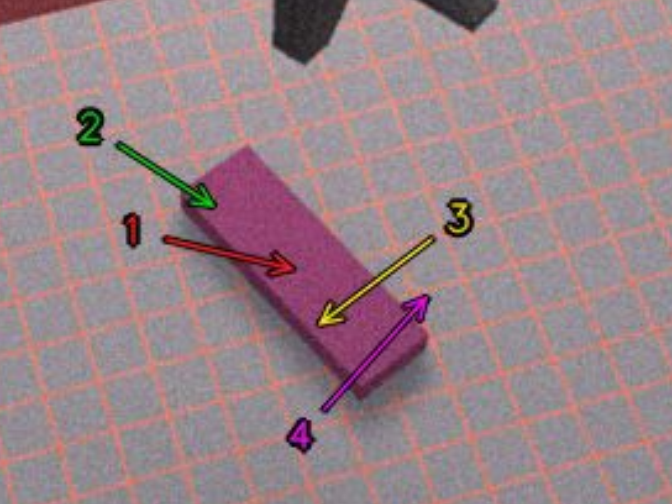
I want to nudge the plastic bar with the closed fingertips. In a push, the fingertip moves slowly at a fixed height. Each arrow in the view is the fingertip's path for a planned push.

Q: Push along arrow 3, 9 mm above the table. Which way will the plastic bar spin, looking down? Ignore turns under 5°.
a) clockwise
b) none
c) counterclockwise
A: a
